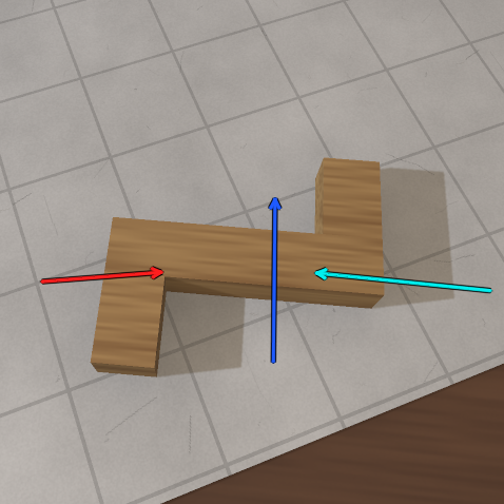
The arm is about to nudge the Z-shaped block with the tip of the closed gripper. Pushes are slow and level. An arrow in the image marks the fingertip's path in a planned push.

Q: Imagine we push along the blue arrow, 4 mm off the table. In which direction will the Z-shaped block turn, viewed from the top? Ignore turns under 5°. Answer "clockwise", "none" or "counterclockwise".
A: counterclockwise
